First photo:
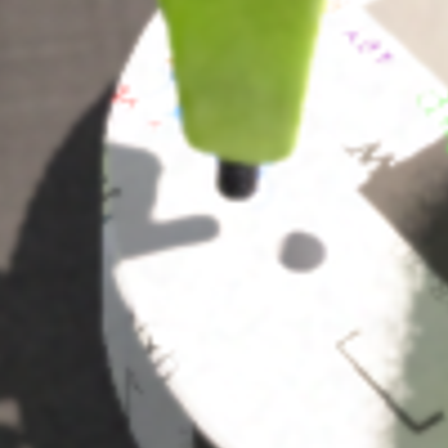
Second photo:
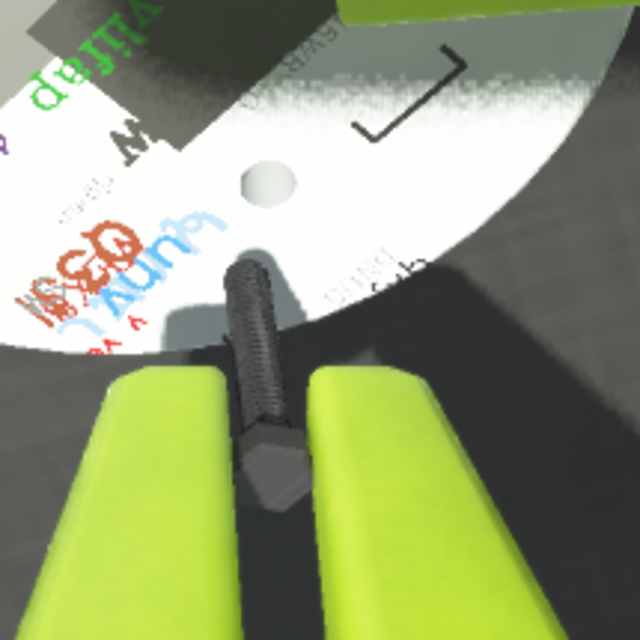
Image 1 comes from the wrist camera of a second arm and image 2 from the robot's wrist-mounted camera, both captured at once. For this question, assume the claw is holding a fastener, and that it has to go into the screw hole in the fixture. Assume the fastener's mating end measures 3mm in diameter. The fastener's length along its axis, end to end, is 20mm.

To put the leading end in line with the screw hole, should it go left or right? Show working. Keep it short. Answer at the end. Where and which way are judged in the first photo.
Leading end at (236, 186), screw hole at (299, 251)
Gap along the axis ≈ 3.8 mm
Pushed straight in, it lands at (233, 222)
Its miss has a component of 68.6 px left
Scale that way ≈ 15.81 px/mm
Offset = 68.6 / 15.81 = 4.3 mm
=> right

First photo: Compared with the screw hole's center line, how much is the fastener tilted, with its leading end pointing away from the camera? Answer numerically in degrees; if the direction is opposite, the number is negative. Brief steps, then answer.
Leading end at (236, 186)
10 mm back along its center line: (245, 87)
If it were straight, that would be at (243, 85)
The difference has a component of 2.2 px toward the camera
At about 12.87 px/mm, that's 2.2 / 12.87 = 0.2 mm
Its rear end leans asin(0.2 / 10) = 1° that way, so its leading end points away from the camera
=> +1

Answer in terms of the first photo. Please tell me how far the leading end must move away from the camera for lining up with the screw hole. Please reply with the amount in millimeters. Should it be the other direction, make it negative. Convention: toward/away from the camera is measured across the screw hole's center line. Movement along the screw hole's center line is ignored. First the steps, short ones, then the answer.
The first photo: leading end at (236, 186), screw hole at (299, 251)
The second photo: leading end at (245, 276), screw hole at (268, 184)
Let g be the gap along the axis, d the offset away from the first photo's camera, and s the offset to the right in the first photo
s ≈ -4.3 mm
In the first photo it looks 3.6 mm out along the axis: 0.59 g + 0.81 d + 0.02 s = 3.6
In the second photo it looks -2.1 mm across the axis (right is positive): -1.0 d + 0.06 s = -2.1
Solving: g = 3.7 mm, d = 1.8 mm
=> -1.8
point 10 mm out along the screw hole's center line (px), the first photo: (310, 155)
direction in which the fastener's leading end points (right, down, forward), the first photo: [0.06, 0.61, 0.79]
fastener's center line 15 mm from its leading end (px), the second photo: (265, 428)
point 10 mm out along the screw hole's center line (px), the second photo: (279, 278)
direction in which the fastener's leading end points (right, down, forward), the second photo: [-0.03, -0.58, 0.82]
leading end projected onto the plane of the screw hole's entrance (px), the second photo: (242, 241)

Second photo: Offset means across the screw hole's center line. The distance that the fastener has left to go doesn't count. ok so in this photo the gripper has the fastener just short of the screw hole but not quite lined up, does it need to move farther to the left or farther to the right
farther to the right
